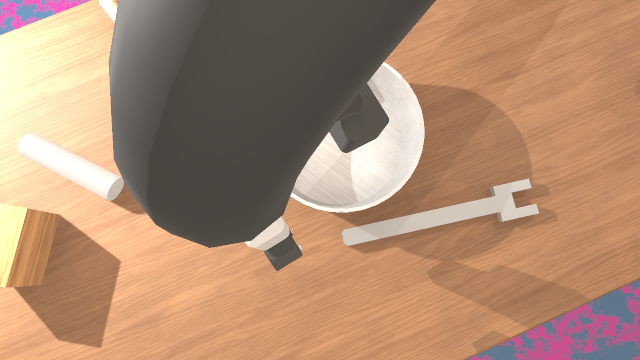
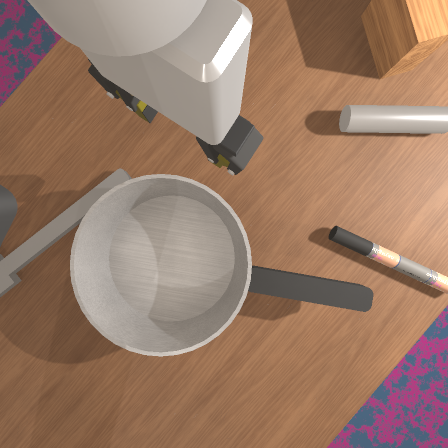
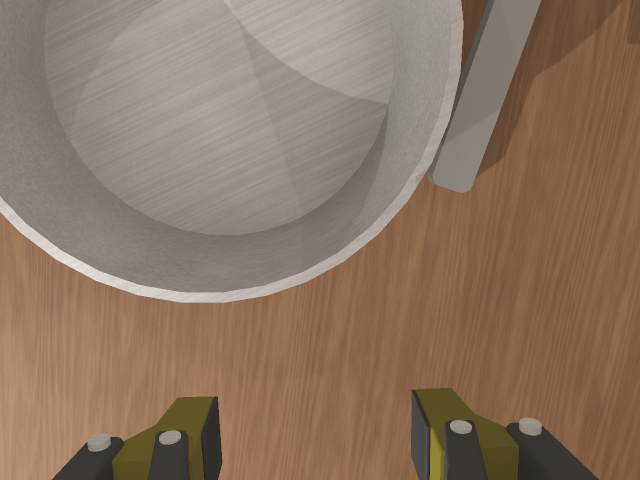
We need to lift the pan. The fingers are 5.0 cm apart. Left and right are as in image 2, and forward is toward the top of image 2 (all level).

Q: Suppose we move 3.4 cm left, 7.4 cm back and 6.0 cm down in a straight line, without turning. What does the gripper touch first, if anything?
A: The pan
